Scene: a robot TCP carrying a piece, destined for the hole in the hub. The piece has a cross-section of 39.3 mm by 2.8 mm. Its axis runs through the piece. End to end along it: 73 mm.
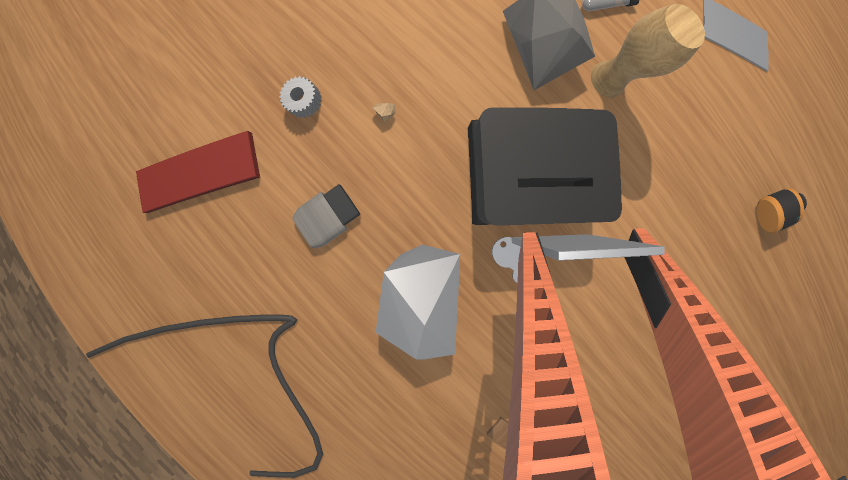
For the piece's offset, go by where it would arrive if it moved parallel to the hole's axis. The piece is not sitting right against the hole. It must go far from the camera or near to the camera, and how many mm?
Far from the camera, by 6.8 mm.
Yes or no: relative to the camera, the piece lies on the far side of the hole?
No
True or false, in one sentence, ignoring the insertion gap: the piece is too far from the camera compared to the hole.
False, it is not too far from the camera.
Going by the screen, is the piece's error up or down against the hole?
The error is down on the screen.
